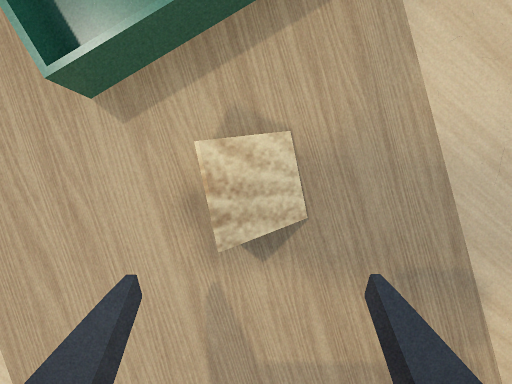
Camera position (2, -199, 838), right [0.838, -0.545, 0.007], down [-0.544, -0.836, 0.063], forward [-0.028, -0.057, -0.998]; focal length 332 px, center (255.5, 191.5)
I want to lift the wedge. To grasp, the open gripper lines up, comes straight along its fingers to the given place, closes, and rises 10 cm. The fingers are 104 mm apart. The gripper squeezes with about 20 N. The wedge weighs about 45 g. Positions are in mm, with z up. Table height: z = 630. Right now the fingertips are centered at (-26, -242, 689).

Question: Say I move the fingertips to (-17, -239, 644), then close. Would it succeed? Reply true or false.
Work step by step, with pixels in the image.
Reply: Open fingertips: (174, 246) and (350, 246)
Their height above the table: 14 mm
Way in: clear.
The fingers overlap it by 3 mm from their tips.
They only catch its edge, so the first finger pushes it aside.
Answer: false

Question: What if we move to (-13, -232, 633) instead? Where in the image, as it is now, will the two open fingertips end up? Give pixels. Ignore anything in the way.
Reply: (178, 229) and (345, 229)

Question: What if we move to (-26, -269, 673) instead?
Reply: (180, 317) and (384, 317)

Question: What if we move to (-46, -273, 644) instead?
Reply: (166, 319) and (339, 318)
